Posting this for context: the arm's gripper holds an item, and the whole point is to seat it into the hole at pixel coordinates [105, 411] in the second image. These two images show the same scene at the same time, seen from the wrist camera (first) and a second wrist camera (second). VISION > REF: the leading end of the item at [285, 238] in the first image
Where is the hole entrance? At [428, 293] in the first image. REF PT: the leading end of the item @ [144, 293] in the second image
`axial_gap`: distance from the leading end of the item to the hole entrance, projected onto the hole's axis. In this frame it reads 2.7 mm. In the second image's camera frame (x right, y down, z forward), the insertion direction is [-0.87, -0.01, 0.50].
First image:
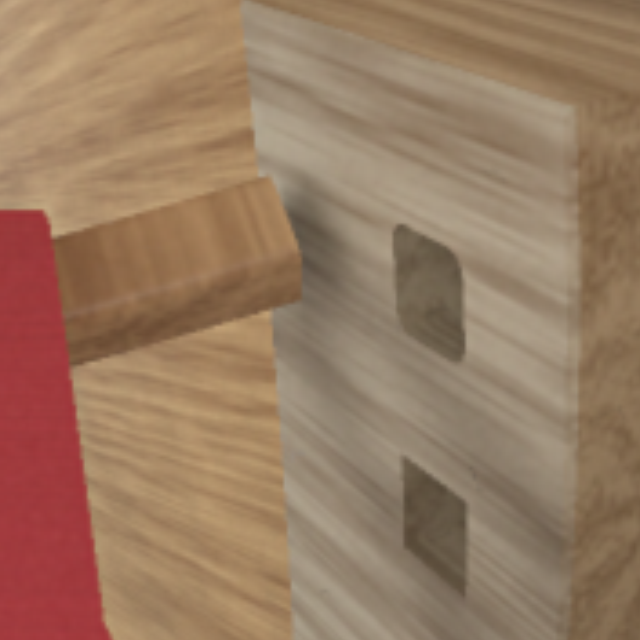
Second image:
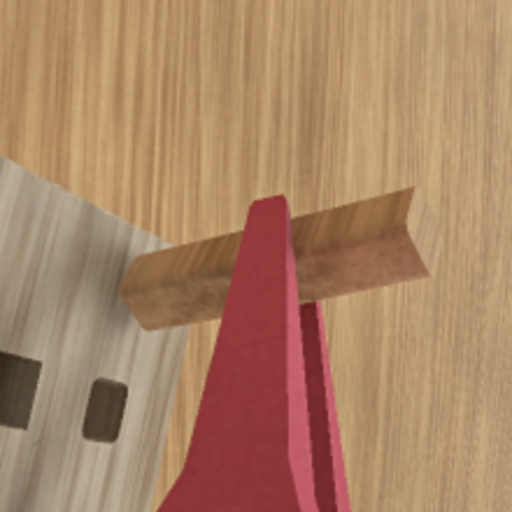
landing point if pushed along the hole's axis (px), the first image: [309, 230]
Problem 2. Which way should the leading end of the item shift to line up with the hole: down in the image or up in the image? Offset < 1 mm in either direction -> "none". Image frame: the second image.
down
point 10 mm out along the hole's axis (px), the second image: [156, 423]
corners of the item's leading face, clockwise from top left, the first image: [267, 167], [302, 255], [302, 307], [270, 222]
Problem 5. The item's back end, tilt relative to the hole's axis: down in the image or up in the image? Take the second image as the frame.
up
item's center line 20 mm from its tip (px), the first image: [84, 297]
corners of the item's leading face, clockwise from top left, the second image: [140, 250], [171, 295], [148, 336], [115, 290]
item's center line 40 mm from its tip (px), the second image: [364, 245]
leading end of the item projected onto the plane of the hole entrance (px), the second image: [130, 290]
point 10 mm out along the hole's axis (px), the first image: [327, 327]
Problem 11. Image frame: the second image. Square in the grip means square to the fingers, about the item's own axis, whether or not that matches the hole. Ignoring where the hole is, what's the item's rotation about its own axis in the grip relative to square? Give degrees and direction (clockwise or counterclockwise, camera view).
11° clockwise
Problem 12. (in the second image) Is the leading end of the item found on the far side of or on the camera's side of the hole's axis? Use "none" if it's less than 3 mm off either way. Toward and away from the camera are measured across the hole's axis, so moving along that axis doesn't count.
none
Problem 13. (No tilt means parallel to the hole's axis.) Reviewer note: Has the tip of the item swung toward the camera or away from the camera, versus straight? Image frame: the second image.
The tip has swung 7° away from the camera.
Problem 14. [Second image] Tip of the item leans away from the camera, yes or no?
Yes
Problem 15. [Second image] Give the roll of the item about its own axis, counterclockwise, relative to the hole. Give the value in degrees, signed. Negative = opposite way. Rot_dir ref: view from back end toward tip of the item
-36
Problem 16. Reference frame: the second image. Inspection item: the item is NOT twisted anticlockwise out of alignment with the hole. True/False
True
